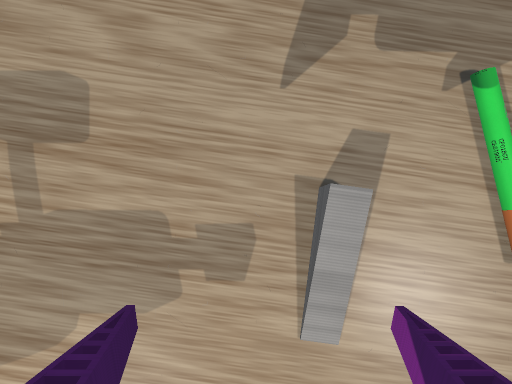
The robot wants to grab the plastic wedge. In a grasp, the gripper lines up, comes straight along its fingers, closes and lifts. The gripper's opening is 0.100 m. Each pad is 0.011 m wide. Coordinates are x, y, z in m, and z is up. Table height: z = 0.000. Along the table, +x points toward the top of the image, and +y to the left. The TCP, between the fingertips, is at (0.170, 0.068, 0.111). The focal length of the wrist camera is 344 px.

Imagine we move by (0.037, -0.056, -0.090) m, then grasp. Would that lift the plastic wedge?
Yes

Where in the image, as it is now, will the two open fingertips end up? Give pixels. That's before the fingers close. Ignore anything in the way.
(269, 217) and (419, 218)

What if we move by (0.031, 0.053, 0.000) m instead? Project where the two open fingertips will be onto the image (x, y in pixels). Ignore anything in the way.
(1, 236) and (258, 238)

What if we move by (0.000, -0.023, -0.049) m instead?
(209, 288) and (396, 289)

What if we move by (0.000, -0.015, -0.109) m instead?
(209, 270) and (350, 271)
